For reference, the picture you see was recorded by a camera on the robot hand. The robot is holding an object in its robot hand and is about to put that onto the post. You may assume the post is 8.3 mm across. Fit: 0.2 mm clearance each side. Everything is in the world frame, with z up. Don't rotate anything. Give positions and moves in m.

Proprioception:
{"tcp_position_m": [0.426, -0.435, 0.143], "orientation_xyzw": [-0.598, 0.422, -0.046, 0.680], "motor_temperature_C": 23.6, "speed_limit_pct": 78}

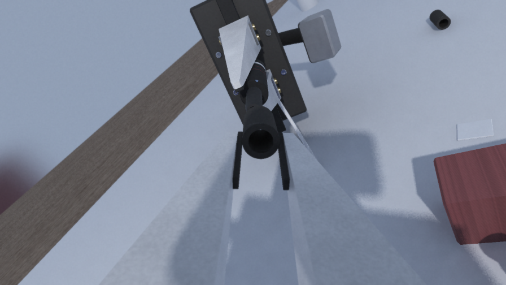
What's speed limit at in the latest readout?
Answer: 78%

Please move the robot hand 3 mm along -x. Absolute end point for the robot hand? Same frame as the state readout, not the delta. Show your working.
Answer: Now at [0.426, -0.435, 0.143]
Move by [-0.003, 0.000, 0.000]
x: 0.426 - 0.003 = 0.423
y: -0.435 + 0.000 = -0.435
z: 0.143 + 0.000 = 0.143
So: [0.423, -0.435, 0.143]
